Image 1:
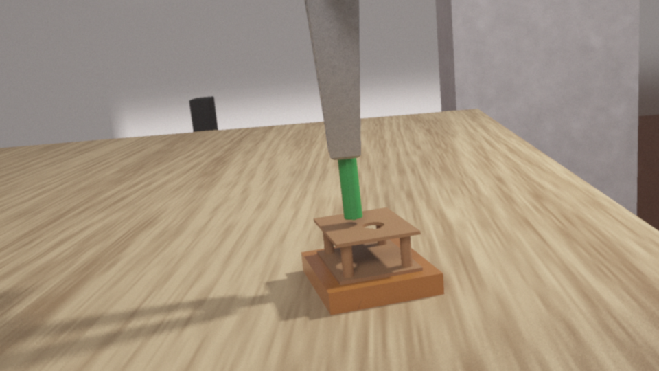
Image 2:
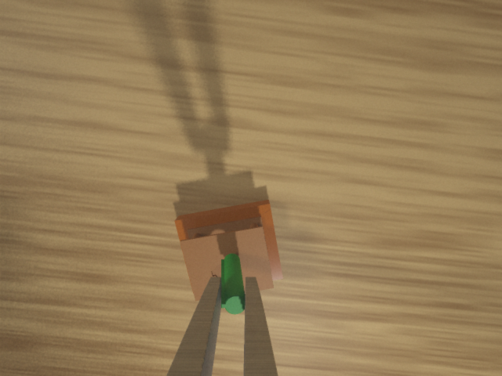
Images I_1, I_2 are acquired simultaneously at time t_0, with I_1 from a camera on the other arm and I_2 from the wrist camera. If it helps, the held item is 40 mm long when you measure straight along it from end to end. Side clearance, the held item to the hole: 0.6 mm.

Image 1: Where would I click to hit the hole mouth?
[373, 225]

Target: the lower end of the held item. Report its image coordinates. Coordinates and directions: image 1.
[353, 218]

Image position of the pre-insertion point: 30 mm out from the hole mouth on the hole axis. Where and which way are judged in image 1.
[368, 162]

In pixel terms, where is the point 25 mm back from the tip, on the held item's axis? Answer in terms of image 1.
[347, 166]

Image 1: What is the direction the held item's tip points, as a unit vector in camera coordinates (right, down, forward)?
[0.11, 0.99, 0.12]

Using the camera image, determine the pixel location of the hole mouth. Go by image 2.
[222, 271]

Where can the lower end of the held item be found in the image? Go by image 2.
[231, 260]

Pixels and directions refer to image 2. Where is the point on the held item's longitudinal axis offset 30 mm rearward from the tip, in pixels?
[234, 291]

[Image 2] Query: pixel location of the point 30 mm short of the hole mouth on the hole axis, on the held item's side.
[216, 305]

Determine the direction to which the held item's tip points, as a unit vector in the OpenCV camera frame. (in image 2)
[-0.10, -0.19, 0.98]

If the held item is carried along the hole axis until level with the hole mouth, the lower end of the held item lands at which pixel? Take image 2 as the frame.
[232, 258]

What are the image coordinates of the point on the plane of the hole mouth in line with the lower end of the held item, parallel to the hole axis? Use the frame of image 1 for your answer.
[353, 223]

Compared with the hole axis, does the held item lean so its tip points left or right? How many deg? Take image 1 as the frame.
Right, 1°

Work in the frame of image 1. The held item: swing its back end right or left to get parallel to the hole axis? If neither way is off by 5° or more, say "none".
none

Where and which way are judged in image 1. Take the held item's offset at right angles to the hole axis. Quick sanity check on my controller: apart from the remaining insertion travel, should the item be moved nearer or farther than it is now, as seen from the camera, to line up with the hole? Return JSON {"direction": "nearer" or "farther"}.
{"direction": "nearer"}

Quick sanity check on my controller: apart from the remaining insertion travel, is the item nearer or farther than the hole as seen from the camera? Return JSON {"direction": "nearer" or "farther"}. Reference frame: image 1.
{"direction": "farther"}

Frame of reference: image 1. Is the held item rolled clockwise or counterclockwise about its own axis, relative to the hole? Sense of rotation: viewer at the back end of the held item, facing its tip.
Clockwise

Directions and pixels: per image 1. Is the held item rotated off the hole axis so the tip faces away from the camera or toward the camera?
Toward

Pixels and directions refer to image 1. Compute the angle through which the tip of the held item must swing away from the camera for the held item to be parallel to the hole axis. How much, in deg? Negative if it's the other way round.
+6

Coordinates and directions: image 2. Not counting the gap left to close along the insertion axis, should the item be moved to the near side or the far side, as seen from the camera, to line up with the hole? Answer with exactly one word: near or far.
far

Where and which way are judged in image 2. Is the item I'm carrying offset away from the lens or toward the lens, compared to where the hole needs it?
It's offset toward the lens.

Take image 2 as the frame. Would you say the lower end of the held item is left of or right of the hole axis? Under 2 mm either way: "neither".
Right

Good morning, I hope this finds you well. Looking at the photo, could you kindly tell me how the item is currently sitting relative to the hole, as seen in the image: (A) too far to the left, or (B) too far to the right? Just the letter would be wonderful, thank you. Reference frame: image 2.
B
